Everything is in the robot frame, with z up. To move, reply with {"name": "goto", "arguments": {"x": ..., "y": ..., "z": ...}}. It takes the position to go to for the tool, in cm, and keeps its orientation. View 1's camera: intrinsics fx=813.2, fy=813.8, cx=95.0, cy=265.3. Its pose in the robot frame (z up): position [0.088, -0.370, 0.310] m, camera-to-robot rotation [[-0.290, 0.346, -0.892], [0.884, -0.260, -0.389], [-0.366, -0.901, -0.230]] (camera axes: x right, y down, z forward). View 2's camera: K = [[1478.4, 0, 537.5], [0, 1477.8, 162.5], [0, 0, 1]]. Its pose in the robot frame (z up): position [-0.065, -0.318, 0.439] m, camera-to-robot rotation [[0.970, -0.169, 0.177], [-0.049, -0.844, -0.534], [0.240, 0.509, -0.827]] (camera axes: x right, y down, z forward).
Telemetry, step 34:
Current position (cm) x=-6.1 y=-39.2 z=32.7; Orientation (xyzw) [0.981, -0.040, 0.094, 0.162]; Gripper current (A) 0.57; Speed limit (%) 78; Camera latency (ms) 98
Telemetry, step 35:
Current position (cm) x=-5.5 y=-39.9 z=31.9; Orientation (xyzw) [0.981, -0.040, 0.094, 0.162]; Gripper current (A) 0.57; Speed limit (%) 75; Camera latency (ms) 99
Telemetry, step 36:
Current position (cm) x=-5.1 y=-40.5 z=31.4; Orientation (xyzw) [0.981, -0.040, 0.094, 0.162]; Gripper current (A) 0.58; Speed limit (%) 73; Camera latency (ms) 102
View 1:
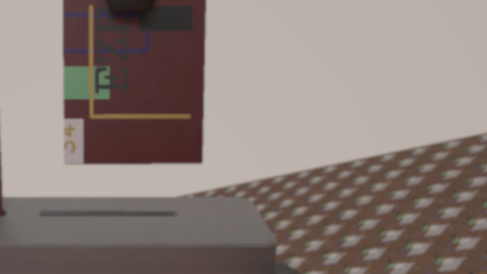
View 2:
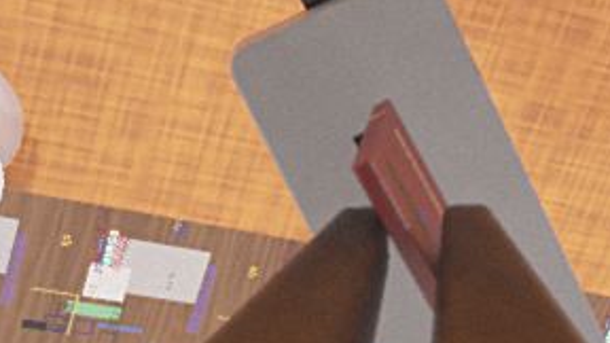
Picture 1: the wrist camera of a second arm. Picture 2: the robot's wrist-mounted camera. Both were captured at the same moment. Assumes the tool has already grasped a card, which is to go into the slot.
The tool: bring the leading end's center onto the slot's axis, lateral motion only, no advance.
{"name": "goto", "arguments": {"x": -5.4, "y": -41.0, "z": 31.6}}
